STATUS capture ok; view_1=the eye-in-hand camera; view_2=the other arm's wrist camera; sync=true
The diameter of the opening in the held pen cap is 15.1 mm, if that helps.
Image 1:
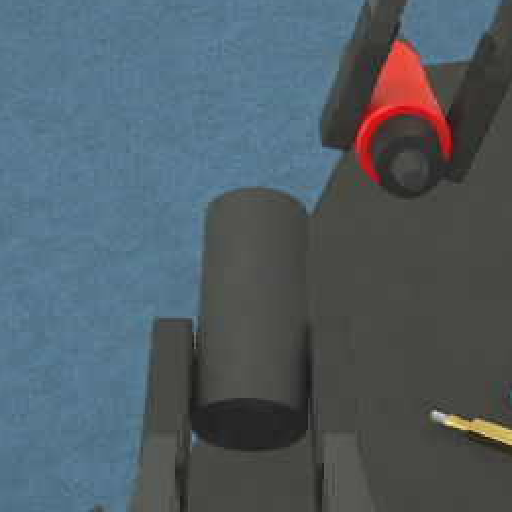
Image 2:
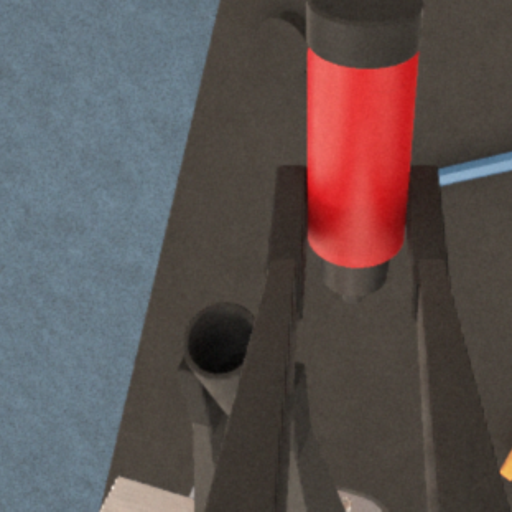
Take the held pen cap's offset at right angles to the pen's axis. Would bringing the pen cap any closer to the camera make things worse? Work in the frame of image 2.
No
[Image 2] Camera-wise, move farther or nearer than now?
Nearer
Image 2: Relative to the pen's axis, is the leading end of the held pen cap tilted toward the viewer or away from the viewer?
Toward
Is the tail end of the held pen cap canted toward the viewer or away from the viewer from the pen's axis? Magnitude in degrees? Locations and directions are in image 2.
26° away
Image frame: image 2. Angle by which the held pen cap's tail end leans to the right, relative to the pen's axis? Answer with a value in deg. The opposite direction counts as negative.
7
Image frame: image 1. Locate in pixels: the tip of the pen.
(414, 180)
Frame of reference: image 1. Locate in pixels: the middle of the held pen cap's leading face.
(256, 217)
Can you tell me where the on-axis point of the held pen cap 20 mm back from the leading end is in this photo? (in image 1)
(252, 318)
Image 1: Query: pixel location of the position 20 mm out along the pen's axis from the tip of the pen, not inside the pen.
(430, 229)
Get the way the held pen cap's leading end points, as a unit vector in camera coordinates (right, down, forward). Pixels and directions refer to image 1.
[0.03, -0.81, 0.59]
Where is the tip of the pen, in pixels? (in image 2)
(353, 296)
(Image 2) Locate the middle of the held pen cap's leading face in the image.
(221, 340)
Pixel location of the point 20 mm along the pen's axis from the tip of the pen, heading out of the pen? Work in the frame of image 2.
(350, 365)
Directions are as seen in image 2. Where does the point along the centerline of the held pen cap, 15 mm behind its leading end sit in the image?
(233, 359)
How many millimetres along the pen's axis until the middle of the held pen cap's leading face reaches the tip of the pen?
20 mm
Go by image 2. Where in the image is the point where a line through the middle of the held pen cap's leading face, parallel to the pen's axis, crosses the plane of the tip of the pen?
(216, 271)
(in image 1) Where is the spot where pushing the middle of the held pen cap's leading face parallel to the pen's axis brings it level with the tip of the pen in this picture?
(256, 169)
